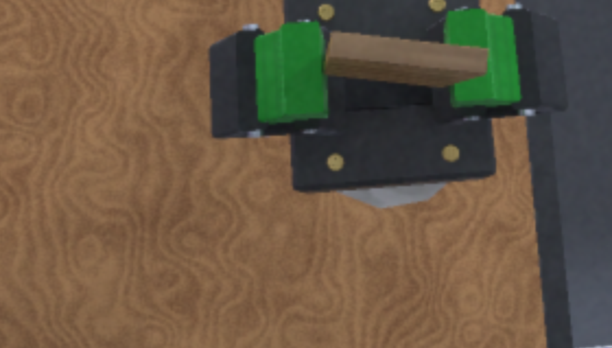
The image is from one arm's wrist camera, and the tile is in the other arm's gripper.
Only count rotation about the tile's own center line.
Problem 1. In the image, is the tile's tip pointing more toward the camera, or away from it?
Toward
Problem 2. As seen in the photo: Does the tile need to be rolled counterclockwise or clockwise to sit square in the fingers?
Counterclockwise
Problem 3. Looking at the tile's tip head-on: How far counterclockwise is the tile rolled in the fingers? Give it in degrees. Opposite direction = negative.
-10
